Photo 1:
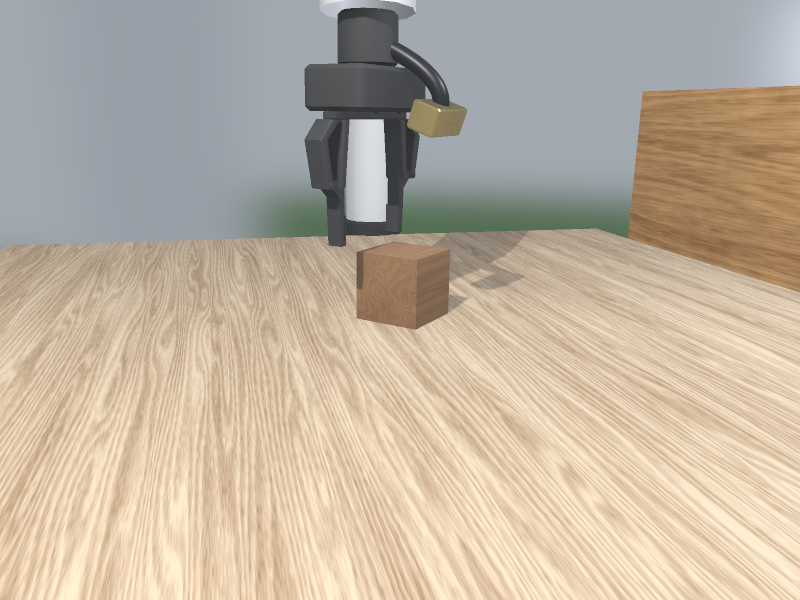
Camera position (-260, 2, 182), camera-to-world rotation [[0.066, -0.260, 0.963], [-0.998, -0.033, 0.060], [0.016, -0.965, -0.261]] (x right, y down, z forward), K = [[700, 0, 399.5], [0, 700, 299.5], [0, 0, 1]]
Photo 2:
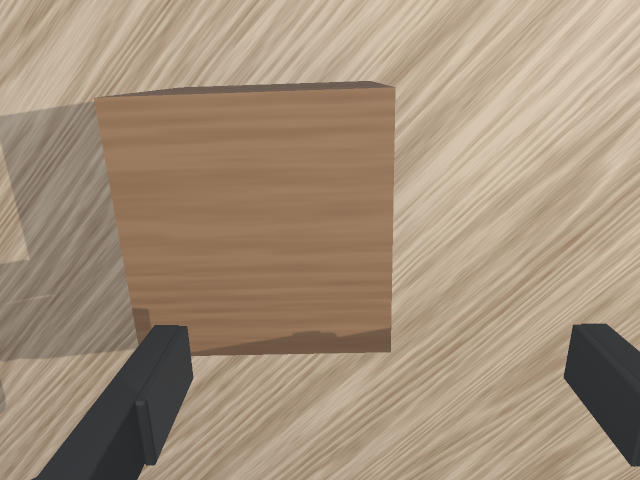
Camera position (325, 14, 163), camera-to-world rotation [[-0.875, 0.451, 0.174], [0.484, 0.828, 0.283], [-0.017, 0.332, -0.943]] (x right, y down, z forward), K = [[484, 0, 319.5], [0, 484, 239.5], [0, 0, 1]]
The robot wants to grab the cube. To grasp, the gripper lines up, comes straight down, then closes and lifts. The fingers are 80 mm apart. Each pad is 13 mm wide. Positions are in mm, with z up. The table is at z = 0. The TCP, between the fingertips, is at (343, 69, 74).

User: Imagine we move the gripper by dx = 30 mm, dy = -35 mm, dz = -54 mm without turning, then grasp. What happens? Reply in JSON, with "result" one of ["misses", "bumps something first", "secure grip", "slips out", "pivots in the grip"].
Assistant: {"result": "bumps something first"}

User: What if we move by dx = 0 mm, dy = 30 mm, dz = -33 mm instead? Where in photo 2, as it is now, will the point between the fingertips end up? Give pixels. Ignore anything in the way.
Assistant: (412, 367)

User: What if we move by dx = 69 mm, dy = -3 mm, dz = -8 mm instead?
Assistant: (124, 435)
